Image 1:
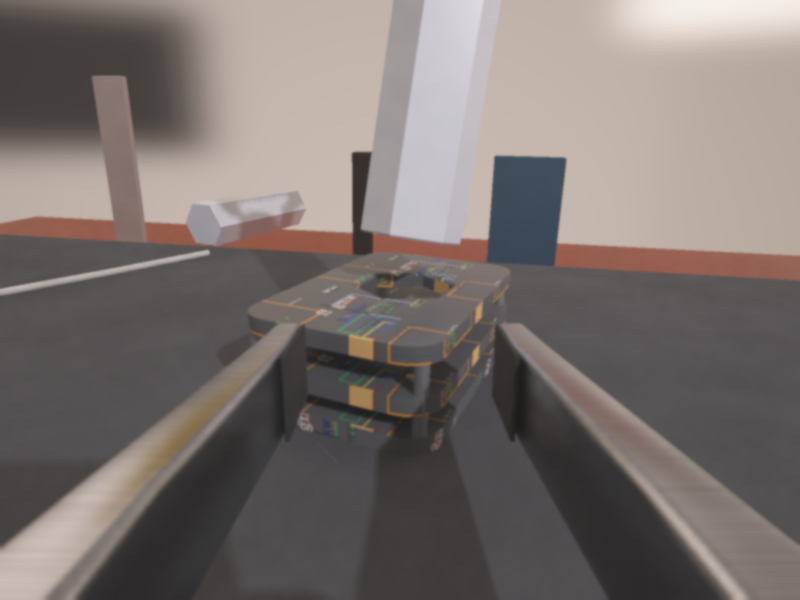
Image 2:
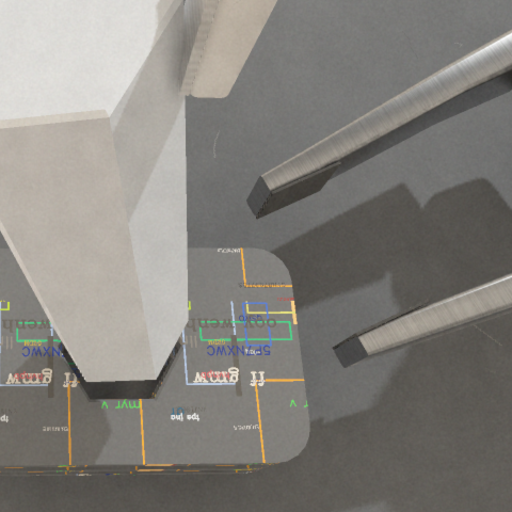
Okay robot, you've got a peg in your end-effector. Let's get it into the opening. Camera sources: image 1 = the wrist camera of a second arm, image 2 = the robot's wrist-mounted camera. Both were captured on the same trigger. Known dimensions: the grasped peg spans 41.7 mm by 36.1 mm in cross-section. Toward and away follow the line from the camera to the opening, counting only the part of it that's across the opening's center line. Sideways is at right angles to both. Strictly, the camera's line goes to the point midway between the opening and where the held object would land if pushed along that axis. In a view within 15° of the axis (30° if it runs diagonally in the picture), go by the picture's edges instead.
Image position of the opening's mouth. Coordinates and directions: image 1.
(405, 284)
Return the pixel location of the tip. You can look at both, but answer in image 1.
(410, 238)
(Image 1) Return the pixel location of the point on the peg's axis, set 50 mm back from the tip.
(430, 113)
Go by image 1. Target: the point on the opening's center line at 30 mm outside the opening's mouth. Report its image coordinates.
(406, 213)
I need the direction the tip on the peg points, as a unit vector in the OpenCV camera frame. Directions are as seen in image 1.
[-0.15, 0.98, 0.15]
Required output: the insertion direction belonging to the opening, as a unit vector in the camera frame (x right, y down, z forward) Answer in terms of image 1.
[-0.02, 0.95, 0.31]
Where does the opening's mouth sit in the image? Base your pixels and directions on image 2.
(120, 345)
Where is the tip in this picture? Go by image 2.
(119, 325)
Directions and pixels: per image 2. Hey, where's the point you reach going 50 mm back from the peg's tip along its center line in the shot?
(100, 256)
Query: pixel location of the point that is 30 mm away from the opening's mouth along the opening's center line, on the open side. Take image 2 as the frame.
(131, 318)
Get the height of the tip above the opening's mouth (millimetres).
19.6 mm
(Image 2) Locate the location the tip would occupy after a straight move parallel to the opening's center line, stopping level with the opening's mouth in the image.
(113, 342)
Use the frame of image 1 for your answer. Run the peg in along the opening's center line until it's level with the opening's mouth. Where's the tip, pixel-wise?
(409, 283)
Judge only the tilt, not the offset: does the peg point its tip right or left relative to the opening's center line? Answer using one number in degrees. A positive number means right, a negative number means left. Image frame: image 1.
-7
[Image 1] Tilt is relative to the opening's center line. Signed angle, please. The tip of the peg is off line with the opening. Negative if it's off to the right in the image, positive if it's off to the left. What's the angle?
7°
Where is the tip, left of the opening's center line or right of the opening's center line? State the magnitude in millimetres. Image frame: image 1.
right, 1.9 mm
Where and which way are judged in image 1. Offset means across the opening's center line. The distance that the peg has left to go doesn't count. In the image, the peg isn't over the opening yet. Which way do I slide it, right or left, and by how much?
Left, 1.9 mm
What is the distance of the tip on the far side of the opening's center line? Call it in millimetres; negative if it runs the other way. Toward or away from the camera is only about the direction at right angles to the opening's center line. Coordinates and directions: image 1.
1.6
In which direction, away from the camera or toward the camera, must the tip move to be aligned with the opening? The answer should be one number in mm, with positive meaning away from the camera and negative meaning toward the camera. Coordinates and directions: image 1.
-1.6
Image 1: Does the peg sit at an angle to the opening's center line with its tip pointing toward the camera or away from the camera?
toward
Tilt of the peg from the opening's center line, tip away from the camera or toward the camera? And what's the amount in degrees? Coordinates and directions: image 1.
toward, 10 degrees
